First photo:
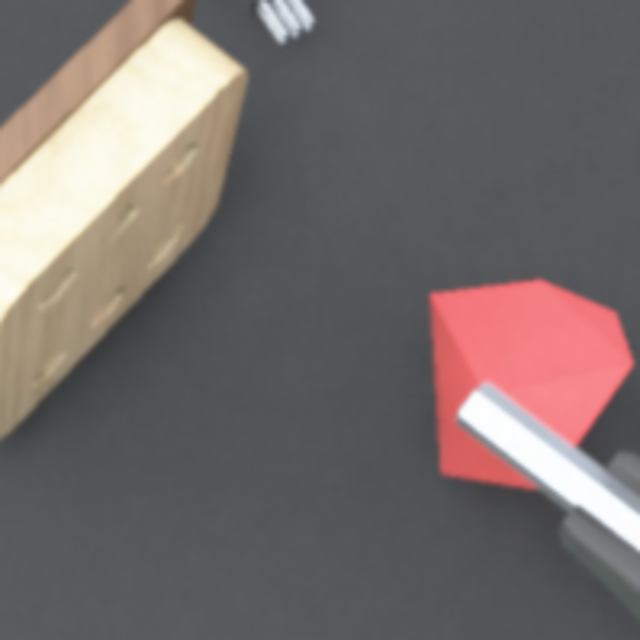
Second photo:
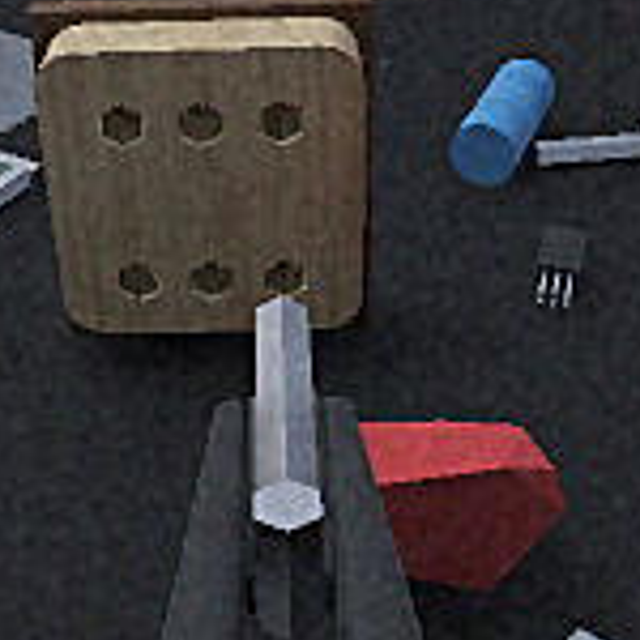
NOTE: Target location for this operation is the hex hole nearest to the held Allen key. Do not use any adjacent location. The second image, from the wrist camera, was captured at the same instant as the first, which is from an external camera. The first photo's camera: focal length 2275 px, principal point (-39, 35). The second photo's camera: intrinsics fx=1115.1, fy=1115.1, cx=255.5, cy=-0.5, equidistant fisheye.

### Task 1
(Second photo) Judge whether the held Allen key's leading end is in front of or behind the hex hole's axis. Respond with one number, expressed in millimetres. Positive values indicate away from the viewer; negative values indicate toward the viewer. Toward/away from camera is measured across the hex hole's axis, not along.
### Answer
0.4
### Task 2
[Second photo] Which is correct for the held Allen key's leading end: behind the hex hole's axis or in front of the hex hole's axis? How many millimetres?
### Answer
behind, 0.4 mm
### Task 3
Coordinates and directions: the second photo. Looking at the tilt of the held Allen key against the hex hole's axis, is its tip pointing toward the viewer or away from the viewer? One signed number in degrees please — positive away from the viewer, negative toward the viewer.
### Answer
3
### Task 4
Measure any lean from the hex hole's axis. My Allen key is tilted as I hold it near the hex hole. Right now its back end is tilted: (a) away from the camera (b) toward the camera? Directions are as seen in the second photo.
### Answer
b
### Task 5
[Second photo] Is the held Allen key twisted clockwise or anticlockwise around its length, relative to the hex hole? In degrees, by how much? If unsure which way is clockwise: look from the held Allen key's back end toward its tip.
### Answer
0°
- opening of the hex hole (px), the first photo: (181, 161)
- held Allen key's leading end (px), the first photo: (469, 400)
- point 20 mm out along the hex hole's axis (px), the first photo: (295, 253)
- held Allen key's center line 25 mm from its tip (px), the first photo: (631, 525)
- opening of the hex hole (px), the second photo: (281, 122)
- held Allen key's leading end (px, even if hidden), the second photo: (281, 318)
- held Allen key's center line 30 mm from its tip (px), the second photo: (286, 491)
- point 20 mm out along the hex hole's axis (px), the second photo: (283, 188)
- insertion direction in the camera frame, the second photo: [0.01, -0.36, 0.93]
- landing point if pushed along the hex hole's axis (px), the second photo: (277, 125)
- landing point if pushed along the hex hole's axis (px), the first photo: (178, 165)
